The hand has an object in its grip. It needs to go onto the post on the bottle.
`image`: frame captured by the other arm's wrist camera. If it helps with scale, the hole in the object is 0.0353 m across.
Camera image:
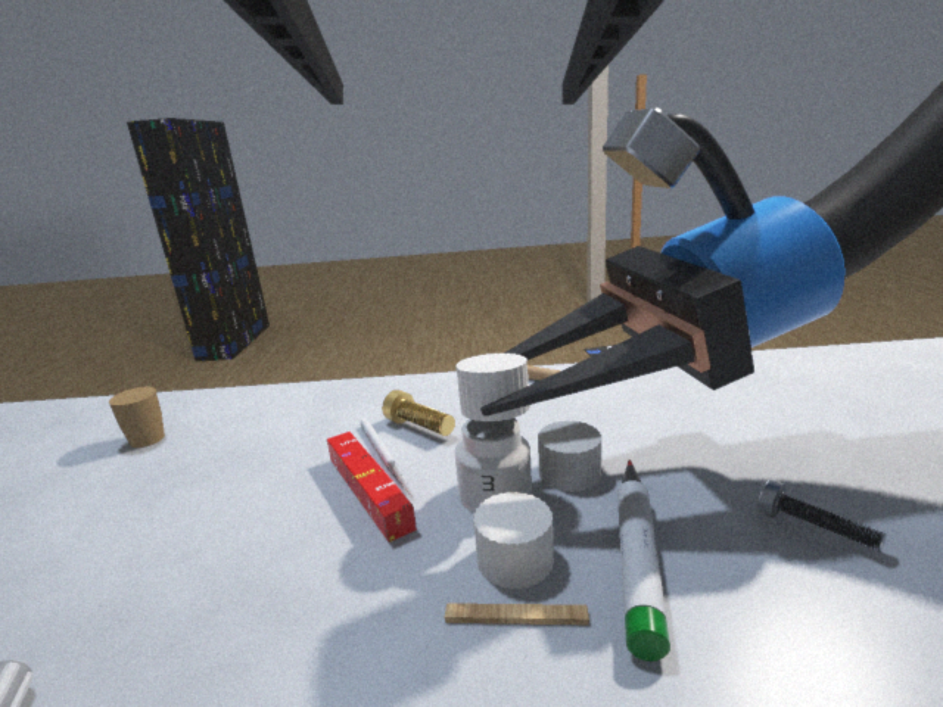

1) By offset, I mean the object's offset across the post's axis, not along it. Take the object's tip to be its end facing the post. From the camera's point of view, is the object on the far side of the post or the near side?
The near side
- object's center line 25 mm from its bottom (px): (491, 366)
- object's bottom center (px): (495, 408)
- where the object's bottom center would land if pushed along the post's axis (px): (496, 429)
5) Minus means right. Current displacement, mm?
-3.4 mm
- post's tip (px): (490, 425)
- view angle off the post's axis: 61 deg
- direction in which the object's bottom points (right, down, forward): [0.10, 0.97, 0.23]
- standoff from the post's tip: 13.1 mm
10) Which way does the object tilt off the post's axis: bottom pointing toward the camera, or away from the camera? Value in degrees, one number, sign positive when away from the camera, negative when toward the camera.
-8
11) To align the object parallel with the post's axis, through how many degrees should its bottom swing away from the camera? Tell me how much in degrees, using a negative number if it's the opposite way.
+8
